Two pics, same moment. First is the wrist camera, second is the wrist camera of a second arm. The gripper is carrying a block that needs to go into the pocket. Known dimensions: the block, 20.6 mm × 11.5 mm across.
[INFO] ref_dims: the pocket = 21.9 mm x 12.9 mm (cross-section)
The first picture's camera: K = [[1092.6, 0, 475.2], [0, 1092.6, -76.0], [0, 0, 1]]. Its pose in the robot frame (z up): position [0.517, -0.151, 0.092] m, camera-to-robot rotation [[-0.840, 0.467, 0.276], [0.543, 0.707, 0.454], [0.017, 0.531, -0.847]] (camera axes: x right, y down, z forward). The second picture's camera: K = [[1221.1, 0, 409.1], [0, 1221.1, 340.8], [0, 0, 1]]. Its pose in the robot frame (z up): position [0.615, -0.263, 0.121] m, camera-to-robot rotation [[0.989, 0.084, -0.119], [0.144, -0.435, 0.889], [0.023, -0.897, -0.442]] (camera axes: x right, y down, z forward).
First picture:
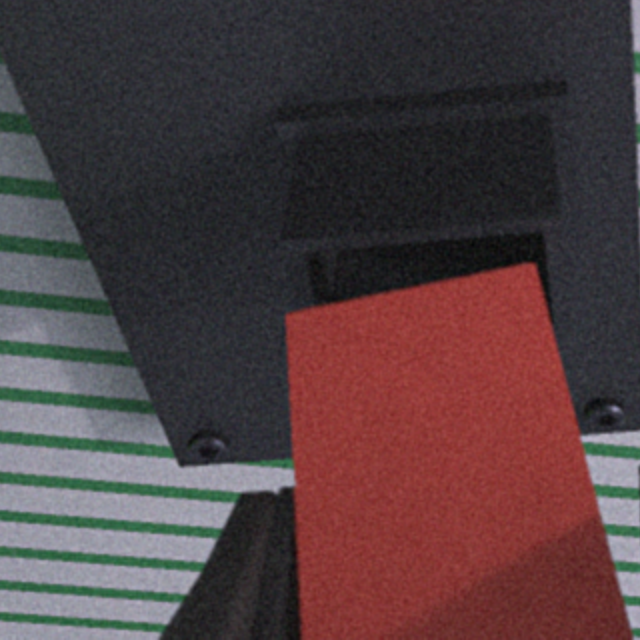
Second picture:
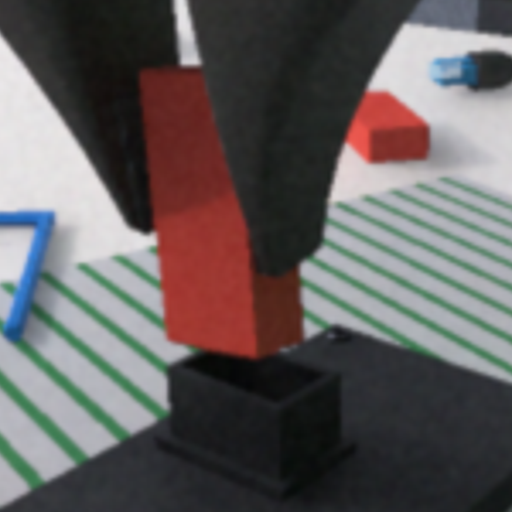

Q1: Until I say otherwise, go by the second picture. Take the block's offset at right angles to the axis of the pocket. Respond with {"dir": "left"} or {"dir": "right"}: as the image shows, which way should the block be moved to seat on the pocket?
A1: {"dir": "right"}

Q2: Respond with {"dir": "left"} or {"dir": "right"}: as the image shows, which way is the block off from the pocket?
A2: {"dir": "left"}

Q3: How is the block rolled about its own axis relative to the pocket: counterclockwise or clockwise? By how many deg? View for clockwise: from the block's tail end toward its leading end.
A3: Clockwise, 1°

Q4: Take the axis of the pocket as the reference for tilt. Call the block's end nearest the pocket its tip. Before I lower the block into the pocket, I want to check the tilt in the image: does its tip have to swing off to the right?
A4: No

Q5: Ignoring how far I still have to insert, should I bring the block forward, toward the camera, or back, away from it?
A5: I should bring it back.

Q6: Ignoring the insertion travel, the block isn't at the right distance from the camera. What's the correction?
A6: Move it farther from the camera.

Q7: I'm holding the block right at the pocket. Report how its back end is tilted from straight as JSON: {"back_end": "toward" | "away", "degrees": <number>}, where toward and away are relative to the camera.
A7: {"back_end": "away", "degrees": 11}

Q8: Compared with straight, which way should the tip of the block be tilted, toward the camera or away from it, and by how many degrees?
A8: Away from the camera, 11°
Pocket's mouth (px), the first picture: (431,289)
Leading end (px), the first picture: (418,322)
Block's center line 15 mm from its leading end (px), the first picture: (446,499)
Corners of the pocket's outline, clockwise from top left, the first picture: (301,252), (544,231), (554,324), (327,343)
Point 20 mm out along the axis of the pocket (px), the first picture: (426,500)
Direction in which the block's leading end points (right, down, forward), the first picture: [-0.18, -0.60, 0.78]
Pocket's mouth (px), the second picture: (252,369)
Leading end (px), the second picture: (235,343)
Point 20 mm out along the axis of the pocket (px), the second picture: (248,261)
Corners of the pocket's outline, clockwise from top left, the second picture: (179,365), (230,339), (326,374), (277,403)
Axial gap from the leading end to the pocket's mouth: 7 mm
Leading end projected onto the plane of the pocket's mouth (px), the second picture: (237,380)
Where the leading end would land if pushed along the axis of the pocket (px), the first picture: (420,257)

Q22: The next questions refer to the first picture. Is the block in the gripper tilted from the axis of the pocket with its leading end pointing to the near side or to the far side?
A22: Near side

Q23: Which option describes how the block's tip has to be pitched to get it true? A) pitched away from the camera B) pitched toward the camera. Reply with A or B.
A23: A

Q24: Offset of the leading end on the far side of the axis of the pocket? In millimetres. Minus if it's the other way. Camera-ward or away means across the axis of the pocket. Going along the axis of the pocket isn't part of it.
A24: -4

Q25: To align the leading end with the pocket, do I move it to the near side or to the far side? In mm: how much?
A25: Far side, 4 mm
